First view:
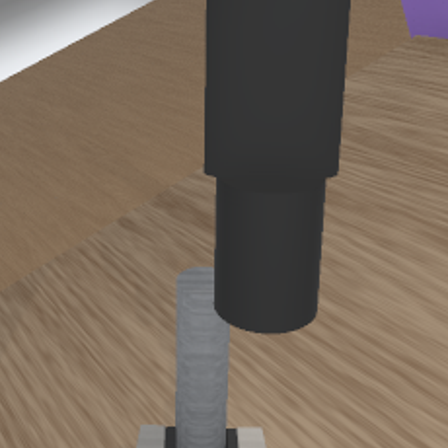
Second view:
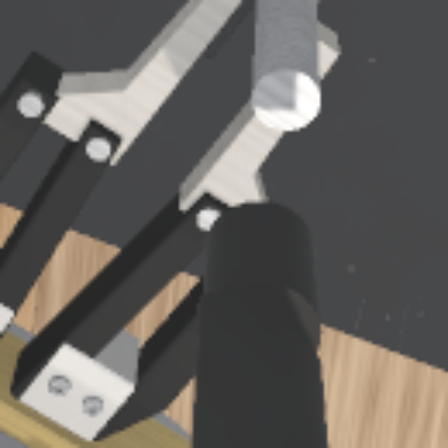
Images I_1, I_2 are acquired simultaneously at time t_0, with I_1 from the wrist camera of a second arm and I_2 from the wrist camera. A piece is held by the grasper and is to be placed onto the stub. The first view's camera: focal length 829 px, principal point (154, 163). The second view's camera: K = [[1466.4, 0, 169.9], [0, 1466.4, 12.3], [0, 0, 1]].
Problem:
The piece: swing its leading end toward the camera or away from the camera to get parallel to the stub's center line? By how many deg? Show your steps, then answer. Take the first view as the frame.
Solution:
If it were straight, the piece would be seen about 57° from end-on
It's seen about 60° from end-on
Its back end leans 60 - 57 = 3° away from the camera, so its leading end points toward the camera
Answer: away, 3°
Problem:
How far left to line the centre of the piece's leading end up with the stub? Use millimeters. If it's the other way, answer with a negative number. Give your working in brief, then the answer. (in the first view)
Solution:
Leading end at (265, 307), stub at (203, 280)
Gap along the axis ≈ 7.5 mm
Pushed straight on, it lands at (263, 344)
Its miss has a component of 61.3 px right
Scale that way ≈ 5.49 px/mm
Offset = 61.3 / 5.49 = 11.2 mm
Answer: 11.2
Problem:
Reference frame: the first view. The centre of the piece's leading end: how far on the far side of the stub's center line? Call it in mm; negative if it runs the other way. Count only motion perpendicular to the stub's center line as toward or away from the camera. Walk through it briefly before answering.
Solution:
The first view: leading end at (265, 307), stub at (203, 280)
The second view: leading end at (259, 247), stub at (286, 100)
Let g be the gap along the axis, d the offset away from the first view's camera, and s the offset to the right in the first view
s ≈ 11.2 mm
In the first view it looks -4.2 mm out along the axis: 0.85 g + 0.52 d - 0.02 s = -4.2
In the second view it looks 23.3 mm out along the axis: 0.46 g - 0.68 d + 0.57 s = 23.3
Solving: g = 7.5 mm, d = -19.8 mm
Answer: -19.8
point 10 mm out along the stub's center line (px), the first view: (204, 235)
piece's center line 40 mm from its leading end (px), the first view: (275, 74)
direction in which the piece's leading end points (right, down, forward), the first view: [0.01, 0.94, 0.35]
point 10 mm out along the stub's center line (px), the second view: (286, 131)
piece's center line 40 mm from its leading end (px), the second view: (262, 401)
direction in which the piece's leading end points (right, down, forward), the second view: [0.05, -0.36, 0.93]
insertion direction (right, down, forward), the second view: [0.07, -0.40, 0.91]
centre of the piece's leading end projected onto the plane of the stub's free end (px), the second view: (260, 222)
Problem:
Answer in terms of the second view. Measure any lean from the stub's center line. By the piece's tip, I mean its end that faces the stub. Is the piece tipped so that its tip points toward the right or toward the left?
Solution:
Its tip points toward the left.
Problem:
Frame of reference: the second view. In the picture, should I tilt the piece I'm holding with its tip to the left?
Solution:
No
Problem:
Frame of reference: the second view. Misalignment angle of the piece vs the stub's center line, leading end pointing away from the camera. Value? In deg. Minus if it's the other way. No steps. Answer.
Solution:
3
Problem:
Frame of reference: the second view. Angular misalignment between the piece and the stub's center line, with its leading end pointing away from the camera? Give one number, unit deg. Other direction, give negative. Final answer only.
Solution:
3
